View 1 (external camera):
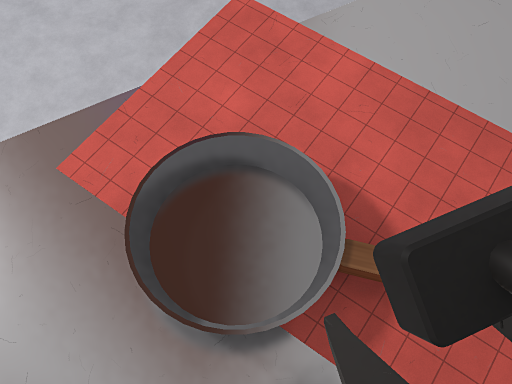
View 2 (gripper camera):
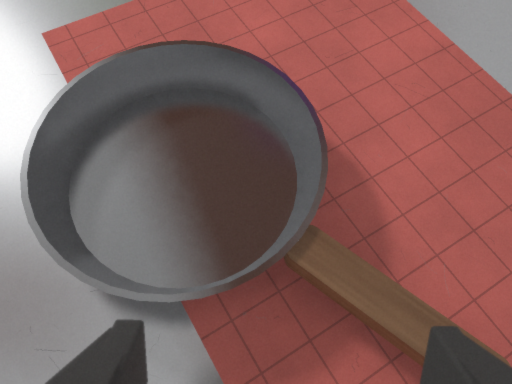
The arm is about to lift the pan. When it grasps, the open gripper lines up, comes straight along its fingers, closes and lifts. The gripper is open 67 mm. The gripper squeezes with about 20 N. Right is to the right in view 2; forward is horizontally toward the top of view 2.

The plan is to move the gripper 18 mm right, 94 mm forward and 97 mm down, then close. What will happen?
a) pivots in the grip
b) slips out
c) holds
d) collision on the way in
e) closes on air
a

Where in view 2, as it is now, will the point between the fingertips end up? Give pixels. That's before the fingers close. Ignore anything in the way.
(296, 189)

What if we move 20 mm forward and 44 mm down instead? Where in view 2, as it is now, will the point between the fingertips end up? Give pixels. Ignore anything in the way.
(272, 305)

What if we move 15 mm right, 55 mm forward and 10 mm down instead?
(322, 176)

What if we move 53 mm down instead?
(272, 367)

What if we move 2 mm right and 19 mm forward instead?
(289, 277)
